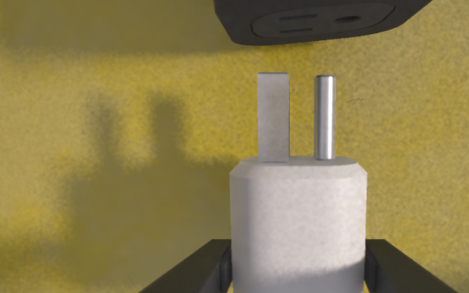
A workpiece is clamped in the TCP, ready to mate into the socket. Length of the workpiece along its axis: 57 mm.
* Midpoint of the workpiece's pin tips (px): (298, 75)
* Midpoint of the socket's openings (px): (320, 22)
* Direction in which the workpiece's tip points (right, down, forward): [0.00, -0.98, -0.19]
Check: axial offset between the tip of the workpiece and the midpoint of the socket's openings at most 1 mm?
No
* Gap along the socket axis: 10.7 mm
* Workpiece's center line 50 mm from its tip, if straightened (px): (319, 291)
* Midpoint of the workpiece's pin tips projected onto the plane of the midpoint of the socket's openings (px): (293, 23)
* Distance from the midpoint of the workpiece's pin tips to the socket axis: 6.2 mm
